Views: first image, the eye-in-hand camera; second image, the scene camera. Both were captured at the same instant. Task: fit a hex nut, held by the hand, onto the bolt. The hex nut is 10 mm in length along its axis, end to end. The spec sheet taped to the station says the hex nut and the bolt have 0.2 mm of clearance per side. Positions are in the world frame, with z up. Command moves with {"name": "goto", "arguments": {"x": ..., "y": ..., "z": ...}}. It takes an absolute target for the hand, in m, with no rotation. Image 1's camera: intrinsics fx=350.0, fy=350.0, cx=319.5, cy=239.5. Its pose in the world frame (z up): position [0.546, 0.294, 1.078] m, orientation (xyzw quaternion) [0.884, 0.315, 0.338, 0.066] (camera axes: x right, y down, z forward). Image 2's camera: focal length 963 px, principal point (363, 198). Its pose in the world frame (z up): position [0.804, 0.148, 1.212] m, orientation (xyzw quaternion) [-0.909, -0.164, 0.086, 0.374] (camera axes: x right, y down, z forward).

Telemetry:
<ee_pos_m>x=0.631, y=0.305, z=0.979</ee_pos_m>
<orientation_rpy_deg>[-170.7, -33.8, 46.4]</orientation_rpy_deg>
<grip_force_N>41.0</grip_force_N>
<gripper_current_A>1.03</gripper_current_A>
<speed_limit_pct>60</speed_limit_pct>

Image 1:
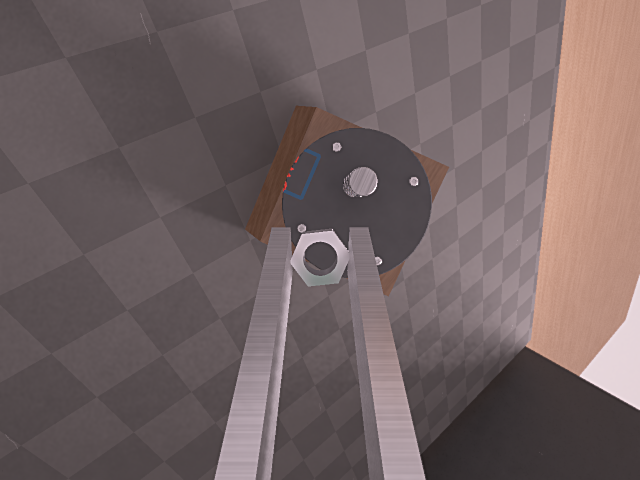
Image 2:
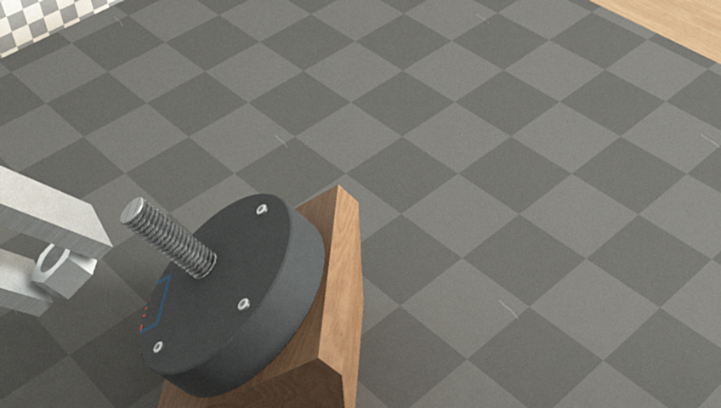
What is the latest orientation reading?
[-170.7, -33.8, 46.4]
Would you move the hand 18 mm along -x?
{"name": "goto", "arguments": {"x": 0.613, "y": 0.305, "z": 0.979}}
